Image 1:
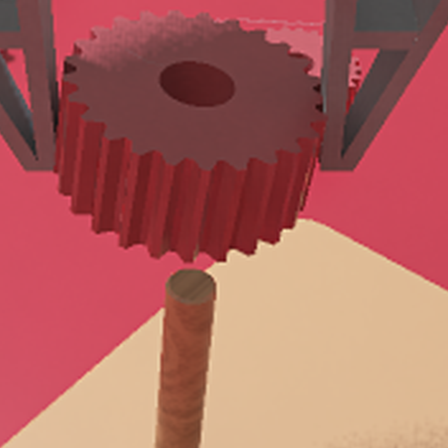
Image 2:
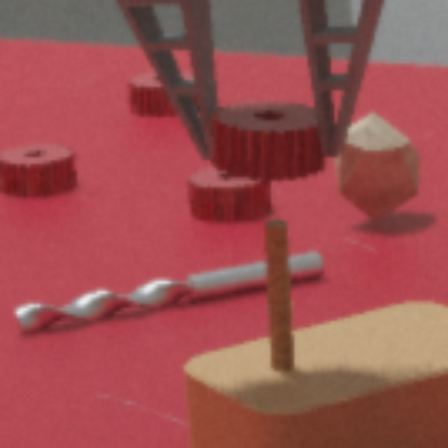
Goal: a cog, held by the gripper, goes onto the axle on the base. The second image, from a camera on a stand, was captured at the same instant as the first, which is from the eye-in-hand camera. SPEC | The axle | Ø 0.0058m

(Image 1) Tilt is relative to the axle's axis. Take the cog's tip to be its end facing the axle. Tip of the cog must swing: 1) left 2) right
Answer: 2

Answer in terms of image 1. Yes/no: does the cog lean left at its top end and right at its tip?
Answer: no

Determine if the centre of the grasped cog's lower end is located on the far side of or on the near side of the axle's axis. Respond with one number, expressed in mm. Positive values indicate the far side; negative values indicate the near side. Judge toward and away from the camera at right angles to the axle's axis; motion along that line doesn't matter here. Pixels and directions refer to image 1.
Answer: +2.7

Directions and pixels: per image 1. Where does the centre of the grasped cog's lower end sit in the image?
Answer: [180, 174]

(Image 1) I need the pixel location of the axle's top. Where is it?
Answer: [191, 283]

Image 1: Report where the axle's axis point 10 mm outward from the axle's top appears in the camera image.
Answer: [197, 217]

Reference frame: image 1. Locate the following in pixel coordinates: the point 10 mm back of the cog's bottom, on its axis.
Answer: [194, 100]

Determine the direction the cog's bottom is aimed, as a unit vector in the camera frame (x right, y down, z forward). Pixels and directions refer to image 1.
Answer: [-0.15, 0.77, 0.63]

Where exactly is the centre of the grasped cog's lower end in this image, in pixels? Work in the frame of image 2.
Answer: [268, 164]

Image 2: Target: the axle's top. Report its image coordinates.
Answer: [275, 222]

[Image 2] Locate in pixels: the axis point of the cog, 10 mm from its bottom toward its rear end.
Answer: [269, 124]

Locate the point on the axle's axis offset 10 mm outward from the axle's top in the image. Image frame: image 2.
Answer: [273, 182]

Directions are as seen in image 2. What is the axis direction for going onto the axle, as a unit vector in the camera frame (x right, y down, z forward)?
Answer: [0.05, 0.95, 0.31]

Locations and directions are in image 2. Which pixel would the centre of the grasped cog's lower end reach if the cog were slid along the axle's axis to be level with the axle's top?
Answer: [271, 218]

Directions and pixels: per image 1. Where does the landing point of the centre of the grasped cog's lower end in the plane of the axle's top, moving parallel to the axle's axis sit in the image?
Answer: [174, 265]
